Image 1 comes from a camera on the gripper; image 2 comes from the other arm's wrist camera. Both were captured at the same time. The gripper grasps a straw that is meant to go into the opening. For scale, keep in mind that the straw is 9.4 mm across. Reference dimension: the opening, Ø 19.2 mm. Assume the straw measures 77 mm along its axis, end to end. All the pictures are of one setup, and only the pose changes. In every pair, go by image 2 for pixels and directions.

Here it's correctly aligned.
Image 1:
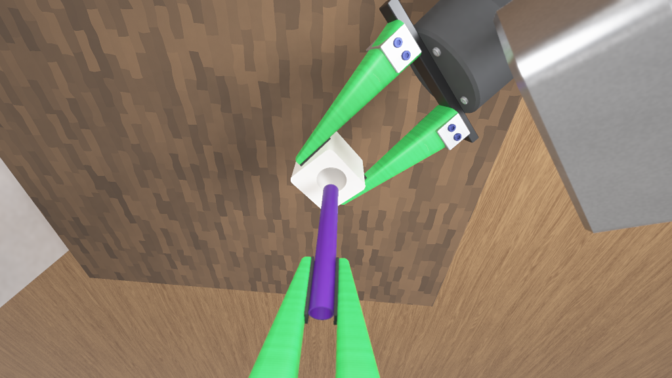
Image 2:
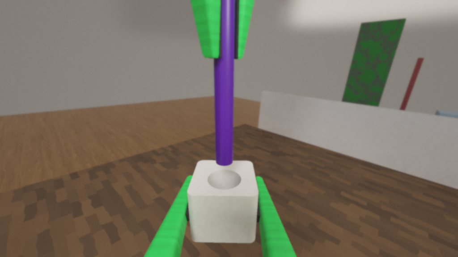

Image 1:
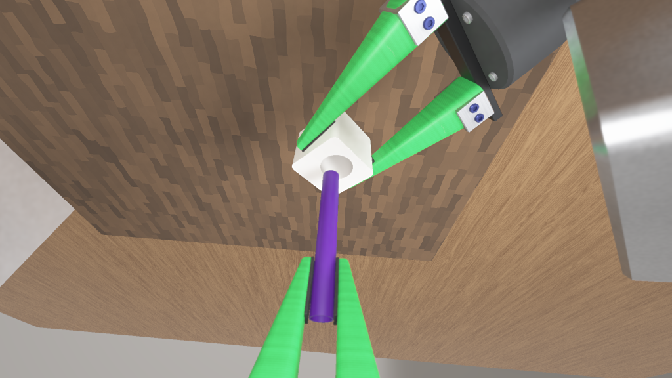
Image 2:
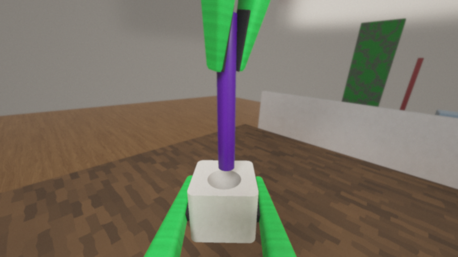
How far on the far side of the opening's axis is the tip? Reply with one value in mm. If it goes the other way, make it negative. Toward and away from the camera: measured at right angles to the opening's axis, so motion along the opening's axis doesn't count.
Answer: +3
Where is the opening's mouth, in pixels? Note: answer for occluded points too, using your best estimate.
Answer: (224, 178)

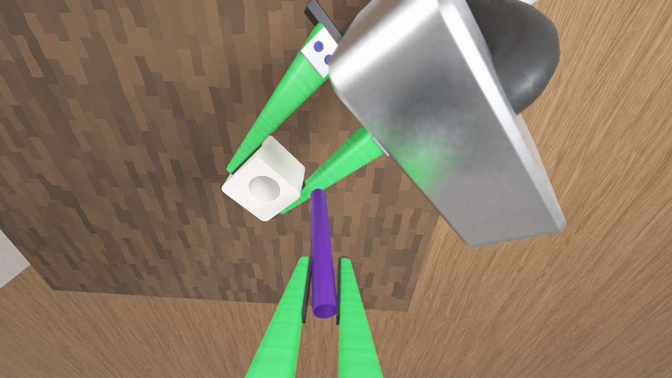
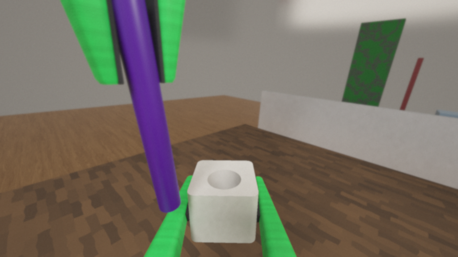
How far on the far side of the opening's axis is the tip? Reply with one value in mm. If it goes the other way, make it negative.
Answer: -18
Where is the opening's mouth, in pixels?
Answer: (224, 178)

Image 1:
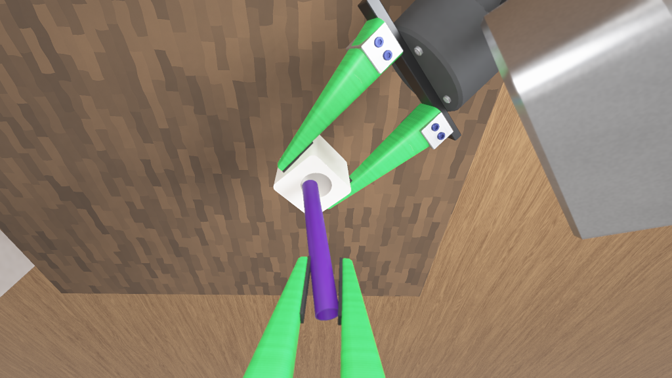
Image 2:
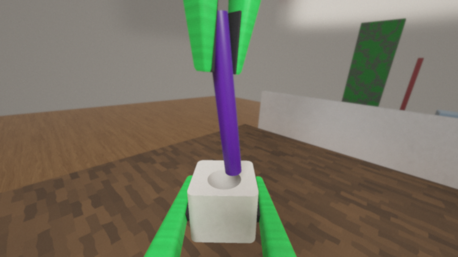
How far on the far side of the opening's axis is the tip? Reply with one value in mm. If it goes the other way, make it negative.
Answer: 0
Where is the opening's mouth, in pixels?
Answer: (224, 178)

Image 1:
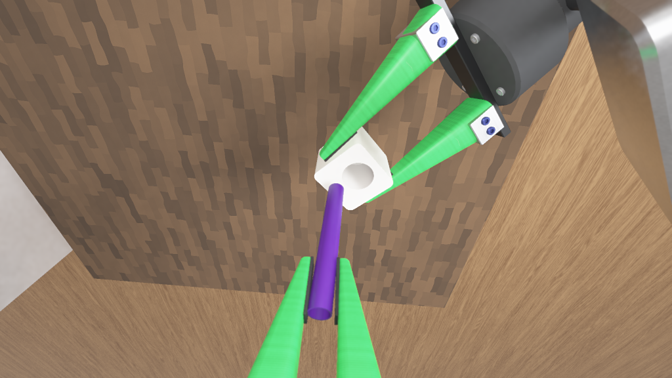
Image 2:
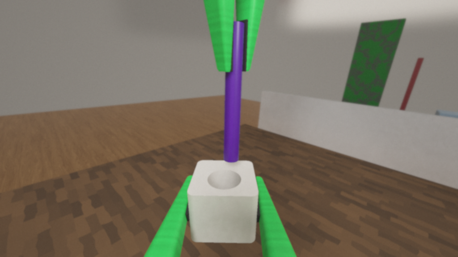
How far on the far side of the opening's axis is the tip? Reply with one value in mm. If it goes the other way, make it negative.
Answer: +14
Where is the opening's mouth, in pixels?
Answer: (224, 178)
